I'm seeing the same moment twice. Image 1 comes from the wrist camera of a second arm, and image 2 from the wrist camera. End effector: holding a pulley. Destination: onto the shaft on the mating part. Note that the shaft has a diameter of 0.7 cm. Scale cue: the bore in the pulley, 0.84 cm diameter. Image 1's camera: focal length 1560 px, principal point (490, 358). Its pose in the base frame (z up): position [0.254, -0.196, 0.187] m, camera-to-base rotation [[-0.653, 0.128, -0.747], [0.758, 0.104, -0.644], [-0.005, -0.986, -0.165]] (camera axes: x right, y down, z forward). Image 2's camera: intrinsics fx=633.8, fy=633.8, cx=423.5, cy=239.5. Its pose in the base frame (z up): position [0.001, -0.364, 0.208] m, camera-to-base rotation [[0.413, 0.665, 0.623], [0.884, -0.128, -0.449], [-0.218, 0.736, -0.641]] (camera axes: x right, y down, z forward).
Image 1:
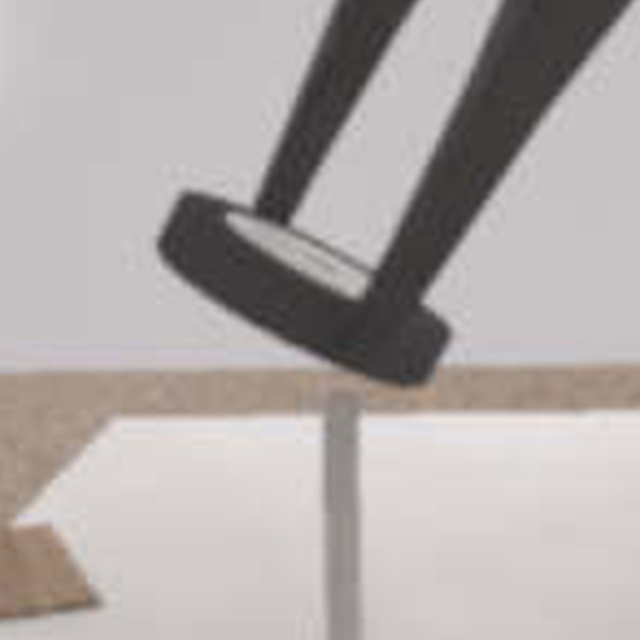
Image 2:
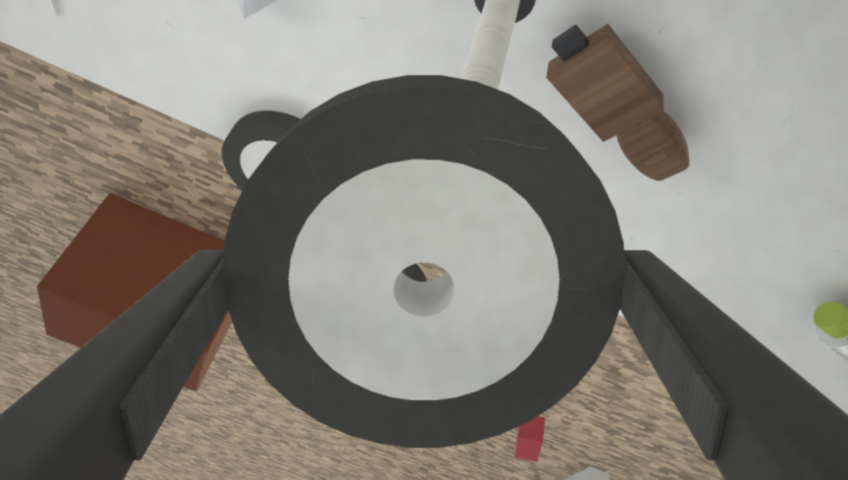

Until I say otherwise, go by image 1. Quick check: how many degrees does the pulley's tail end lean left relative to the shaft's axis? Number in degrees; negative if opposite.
-28.4
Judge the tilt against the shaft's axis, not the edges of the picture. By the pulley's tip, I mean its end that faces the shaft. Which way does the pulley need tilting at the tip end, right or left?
Right
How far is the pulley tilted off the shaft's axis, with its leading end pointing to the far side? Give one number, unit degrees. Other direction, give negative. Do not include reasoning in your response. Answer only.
3.5
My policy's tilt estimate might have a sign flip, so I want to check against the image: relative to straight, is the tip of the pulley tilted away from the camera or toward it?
The tip is tilted away from the camera.
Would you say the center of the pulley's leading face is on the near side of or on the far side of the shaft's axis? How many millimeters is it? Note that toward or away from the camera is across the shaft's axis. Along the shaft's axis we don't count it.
near side, 0.1 mm
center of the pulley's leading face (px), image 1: (292, 314)
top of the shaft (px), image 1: (339, 393)
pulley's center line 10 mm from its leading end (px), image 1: (318, 266)
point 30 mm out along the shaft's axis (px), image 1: (336, 231)
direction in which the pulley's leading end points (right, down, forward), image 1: [-0.47, 0.87, 0.15]
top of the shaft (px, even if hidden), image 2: (458, 158)
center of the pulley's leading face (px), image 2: (423, 257)
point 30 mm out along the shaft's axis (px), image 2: (416, 310)
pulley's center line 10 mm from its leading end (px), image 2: (423, 287)
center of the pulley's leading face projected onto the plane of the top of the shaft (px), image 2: (443, 191)
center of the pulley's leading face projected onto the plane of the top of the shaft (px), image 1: (295, 394)
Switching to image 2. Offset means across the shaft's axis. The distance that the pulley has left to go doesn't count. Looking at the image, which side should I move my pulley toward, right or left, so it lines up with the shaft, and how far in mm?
Right, 1.0 mm
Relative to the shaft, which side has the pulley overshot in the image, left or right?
Left
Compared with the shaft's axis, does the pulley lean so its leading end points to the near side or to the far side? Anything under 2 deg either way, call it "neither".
far side
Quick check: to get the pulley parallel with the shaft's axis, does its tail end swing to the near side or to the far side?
far side
